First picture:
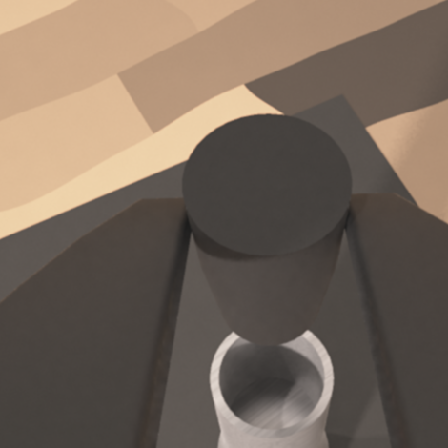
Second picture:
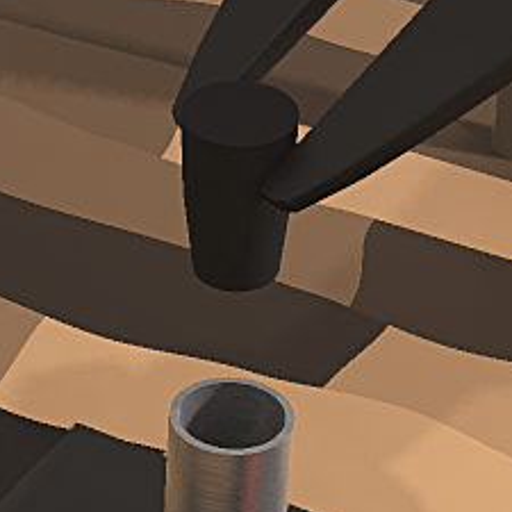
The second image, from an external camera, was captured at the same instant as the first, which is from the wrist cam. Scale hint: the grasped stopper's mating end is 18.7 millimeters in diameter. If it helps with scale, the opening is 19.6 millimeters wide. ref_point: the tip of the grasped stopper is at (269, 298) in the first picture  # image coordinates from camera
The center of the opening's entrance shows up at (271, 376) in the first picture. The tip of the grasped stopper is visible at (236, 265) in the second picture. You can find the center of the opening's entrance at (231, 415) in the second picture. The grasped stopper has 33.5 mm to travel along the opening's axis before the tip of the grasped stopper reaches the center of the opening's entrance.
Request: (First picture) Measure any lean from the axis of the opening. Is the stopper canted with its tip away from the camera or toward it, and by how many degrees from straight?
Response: Tip toward the camera, 2.4°

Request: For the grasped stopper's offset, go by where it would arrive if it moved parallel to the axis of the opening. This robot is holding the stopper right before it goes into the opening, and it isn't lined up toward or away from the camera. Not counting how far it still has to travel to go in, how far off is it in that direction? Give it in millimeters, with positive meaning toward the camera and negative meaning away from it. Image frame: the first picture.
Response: -1.3 mm

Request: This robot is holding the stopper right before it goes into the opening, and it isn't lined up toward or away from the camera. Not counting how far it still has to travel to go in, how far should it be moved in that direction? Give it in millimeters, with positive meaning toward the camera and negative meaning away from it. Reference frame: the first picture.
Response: +1.3 mm
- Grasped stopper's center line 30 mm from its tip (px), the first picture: (267, 188)
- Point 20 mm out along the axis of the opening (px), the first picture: (270, 338)
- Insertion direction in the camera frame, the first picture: [0.02, 0.48, 0.88]
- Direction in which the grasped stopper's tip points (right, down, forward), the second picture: [-0.04, 0.77, 0.64]
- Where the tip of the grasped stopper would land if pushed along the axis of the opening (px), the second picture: (226, 417)
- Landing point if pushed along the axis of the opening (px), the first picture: (271, 369)
